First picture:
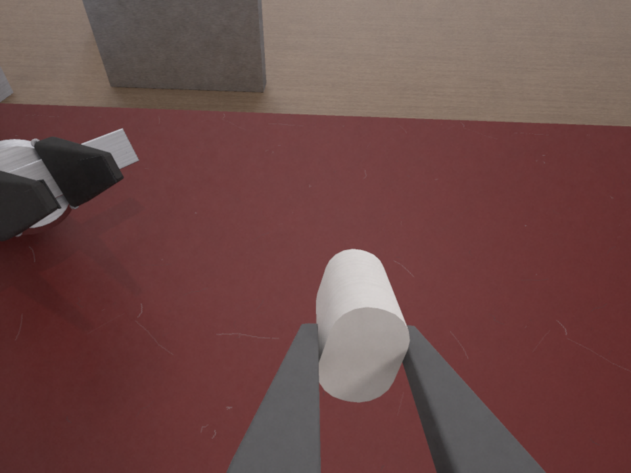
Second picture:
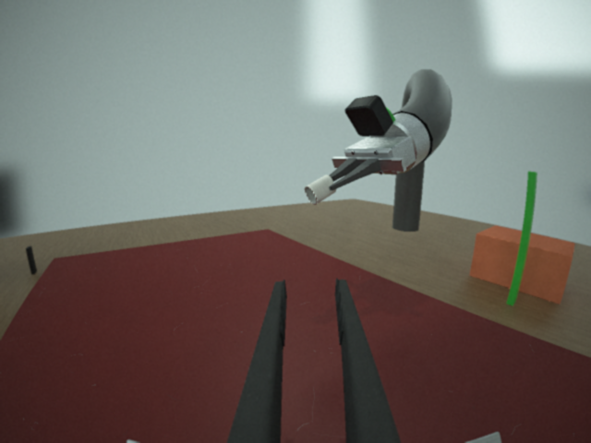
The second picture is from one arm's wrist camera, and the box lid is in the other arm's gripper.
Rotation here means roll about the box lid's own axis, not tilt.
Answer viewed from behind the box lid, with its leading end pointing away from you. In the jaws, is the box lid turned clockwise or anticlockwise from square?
clockwise

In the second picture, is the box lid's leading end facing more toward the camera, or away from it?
toward

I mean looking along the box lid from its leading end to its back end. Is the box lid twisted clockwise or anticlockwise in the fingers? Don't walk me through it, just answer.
anticlockwise

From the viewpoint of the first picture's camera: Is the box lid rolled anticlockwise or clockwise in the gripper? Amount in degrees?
clockwise, 15°

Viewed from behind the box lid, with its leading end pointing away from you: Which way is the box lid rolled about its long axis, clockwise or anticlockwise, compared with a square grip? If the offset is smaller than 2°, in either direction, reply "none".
clockwise
